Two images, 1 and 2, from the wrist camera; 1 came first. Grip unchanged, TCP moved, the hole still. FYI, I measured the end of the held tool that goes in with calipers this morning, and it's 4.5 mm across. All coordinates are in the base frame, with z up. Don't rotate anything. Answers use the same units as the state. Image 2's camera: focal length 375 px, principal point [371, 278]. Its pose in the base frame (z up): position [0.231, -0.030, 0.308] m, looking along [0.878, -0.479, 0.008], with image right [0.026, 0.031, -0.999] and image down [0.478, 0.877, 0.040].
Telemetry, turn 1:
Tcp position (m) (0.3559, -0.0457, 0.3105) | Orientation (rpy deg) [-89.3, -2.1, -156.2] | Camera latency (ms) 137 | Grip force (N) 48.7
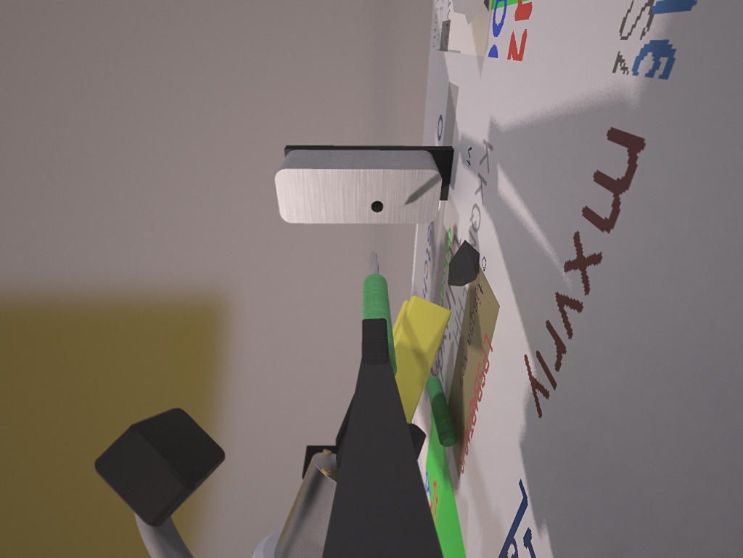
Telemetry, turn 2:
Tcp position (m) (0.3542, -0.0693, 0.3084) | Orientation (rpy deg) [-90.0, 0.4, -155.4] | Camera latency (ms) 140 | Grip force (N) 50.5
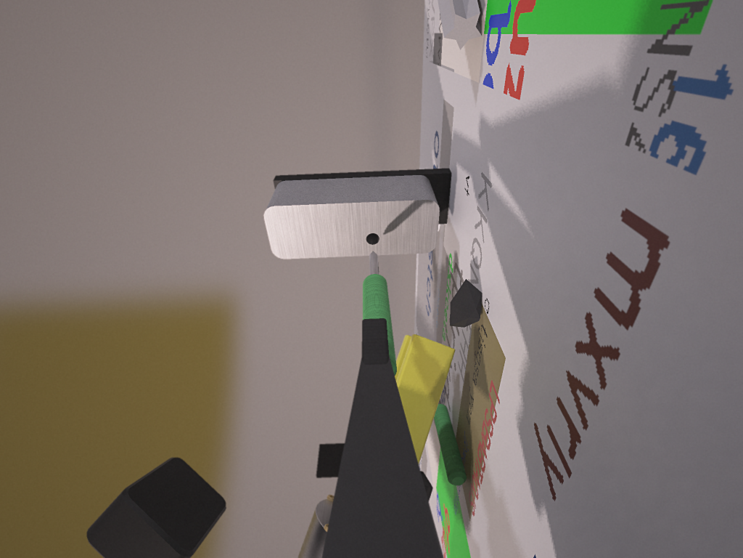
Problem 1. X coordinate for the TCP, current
0.3542 m
